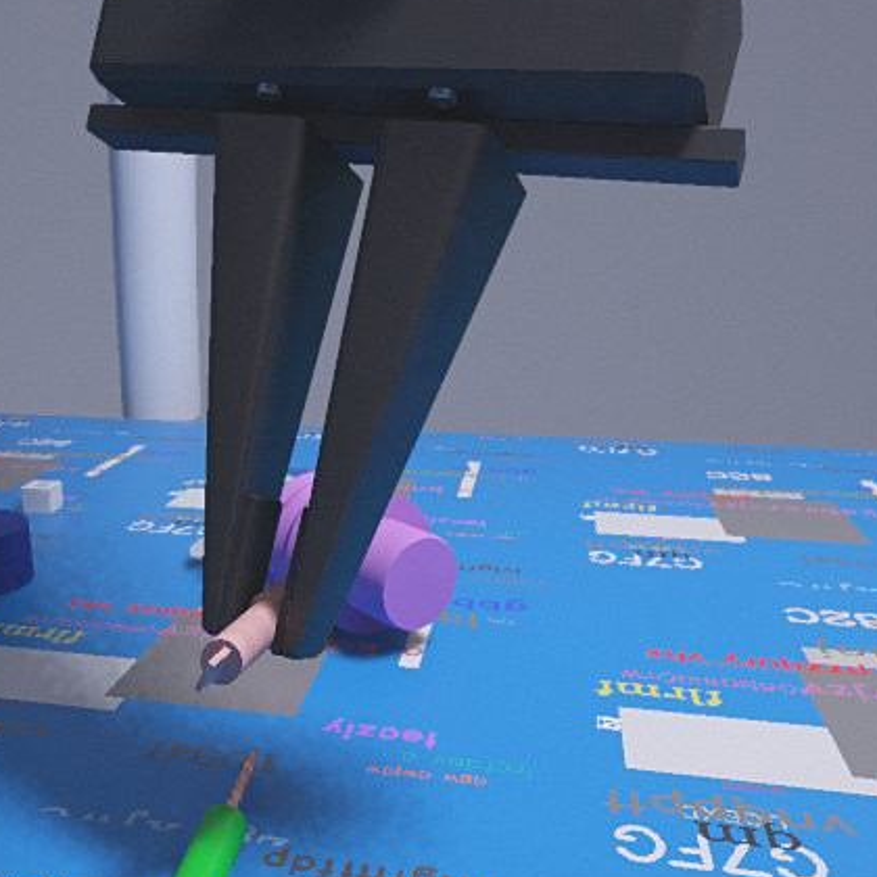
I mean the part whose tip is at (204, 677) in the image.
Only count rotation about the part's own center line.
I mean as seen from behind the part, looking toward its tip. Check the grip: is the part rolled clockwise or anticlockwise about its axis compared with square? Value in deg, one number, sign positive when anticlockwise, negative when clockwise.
22
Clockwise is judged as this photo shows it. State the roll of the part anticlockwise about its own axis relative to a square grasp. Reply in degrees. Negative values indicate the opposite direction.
-22
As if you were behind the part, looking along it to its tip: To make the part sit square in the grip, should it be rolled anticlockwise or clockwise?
Clockwise
